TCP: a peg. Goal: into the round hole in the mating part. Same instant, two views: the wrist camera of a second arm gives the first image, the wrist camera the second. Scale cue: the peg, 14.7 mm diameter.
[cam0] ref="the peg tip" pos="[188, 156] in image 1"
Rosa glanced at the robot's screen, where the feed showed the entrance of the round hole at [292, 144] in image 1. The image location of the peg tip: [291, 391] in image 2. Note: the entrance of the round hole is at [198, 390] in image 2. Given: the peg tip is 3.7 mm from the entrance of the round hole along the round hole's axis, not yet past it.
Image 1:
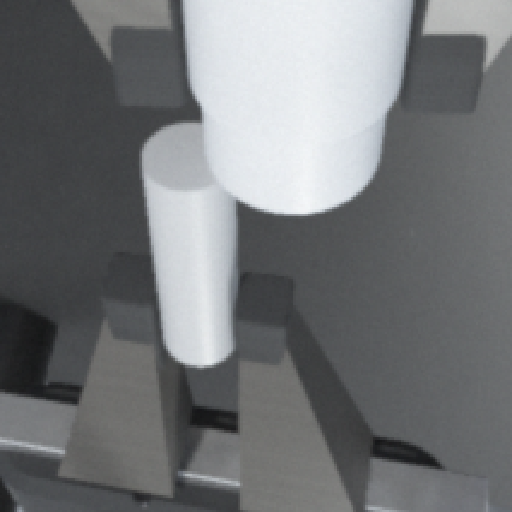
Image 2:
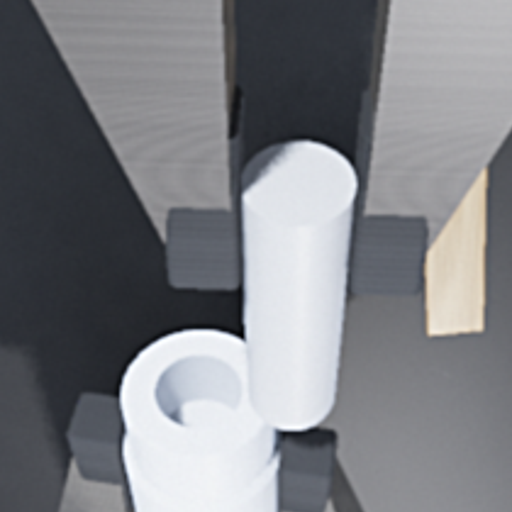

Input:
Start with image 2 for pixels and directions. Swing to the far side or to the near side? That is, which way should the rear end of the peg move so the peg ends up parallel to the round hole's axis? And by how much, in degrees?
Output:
3° to the far side
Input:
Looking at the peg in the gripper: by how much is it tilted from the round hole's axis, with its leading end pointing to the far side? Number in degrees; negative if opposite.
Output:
3
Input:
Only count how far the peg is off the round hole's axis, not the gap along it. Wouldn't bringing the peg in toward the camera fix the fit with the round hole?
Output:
No
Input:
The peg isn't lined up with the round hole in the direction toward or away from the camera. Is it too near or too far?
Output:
Too near
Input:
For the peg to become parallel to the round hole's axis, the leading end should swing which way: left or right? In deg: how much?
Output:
0°
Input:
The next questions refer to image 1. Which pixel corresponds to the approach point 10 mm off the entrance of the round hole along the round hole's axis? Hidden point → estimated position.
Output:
[291, 184]
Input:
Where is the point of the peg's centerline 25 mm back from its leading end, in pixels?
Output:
[195, 251]
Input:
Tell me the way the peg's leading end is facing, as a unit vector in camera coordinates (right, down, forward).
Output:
[-0.03, -0.68, -0.74]
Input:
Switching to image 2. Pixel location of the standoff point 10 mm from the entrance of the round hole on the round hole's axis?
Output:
[195, 356]
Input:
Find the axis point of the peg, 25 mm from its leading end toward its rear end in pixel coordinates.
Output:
[294, 304]
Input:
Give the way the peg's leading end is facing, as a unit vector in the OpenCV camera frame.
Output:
[0.02, 0.58, 0.82]
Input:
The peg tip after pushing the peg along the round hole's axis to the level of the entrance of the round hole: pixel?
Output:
[290, 403]
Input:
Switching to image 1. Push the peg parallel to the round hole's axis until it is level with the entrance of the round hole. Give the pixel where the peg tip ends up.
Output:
[186, 141]
